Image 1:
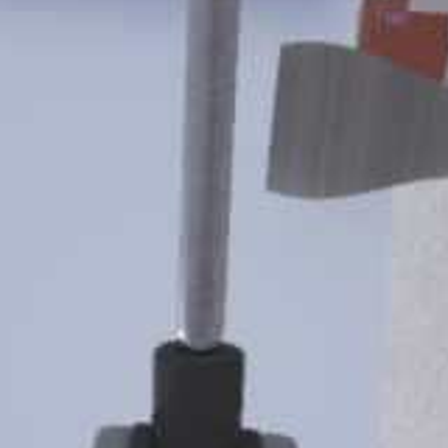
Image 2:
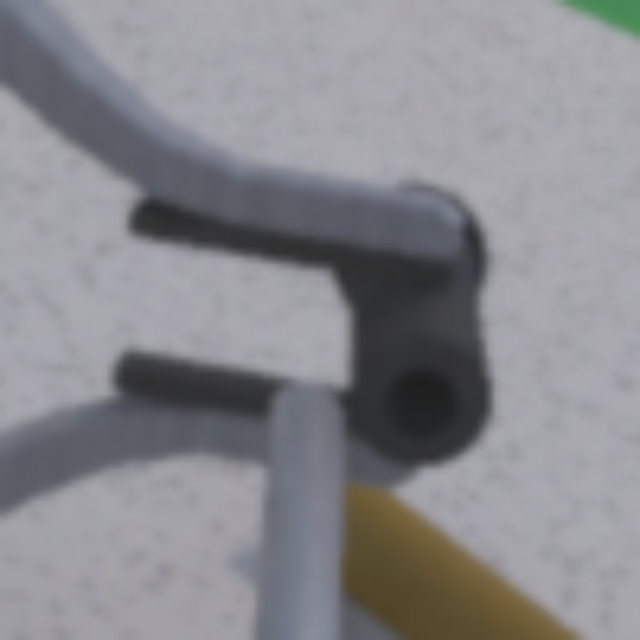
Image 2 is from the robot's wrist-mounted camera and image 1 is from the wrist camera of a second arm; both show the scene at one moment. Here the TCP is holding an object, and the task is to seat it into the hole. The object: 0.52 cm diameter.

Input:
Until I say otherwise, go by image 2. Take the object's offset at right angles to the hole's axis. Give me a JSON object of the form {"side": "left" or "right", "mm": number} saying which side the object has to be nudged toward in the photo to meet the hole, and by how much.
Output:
{"side": "right", "mm": 8.6}
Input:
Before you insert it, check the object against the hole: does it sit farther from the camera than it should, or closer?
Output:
Closer
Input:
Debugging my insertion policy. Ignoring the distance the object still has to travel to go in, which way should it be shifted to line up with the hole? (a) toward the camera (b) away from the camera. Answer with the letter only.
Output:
b
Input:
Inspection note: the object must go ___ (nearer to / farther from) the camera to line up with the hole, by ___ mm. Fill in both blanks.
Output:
Farther from, 1.4 mm
